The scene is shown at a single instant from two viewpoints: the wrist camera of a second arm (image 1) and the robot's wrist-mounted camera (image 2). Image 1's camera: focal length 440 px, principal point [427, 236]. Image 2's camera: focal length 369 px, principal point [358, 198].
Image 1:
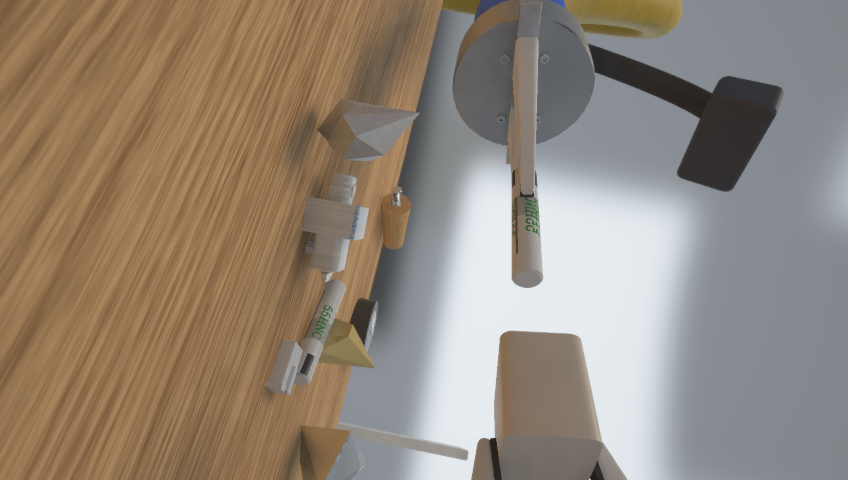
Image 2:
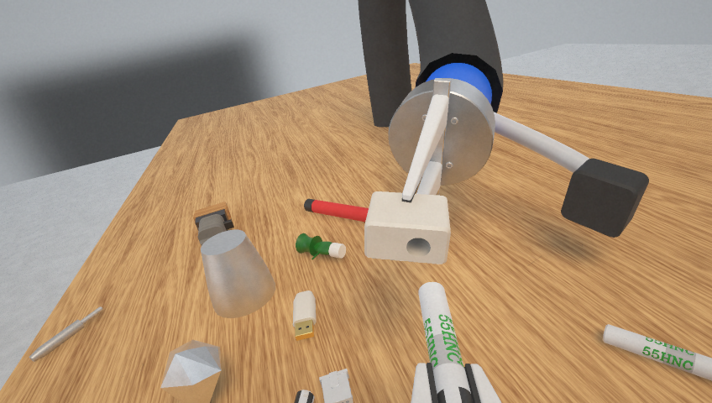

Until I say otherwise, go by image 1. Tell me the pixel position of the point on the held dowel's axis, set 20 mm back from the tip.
[525, 236]

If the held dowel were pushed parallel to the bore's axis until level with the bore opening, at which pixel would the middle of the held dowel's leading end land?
[534, 347]

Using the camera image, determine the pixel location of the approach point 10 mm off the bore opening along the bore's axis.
[529, 331]

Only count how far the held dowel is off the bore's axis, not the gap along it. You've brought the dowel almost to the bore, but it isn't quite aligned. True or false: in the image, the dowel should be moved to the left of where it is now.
True

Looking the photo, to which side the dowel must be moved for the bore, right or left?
Left

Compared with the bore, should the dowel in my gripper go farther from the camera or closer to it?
It should go farther from the camera.

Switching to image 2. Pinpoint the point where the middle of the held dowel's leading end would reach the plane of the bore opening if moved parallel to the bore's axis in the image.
[430, 248]

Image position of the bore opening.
[418, 247]

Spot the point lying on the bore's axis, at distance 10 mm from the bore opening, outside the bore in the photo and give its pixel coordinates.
[418, 261]

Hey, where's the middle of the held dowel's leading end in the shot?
[431, 290]

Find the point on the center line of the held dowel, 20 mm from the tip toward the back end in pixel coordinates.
[439, 330]

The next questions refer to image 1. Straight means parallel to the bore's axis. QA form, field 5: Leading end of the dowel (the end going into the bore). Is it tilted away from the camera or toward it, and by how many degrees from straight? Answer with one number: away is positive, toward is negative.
6.7°

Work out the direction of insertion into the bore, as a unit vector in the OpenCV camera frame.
[-0.10, 0.63, -0.77]

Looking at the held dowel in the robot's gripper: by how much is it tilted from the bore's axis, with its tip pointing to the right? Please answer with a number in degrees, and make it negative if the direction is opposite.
-3.1

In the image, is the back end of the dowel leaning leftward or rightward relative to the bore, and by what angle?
Rightward, 3.1°

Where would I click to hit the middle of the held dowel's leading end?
[527, 279]

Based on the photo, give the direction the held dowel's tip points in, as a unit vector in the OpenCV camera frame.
[-0.13, 0.72, -0.68]

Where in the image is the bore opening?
[532, 359]
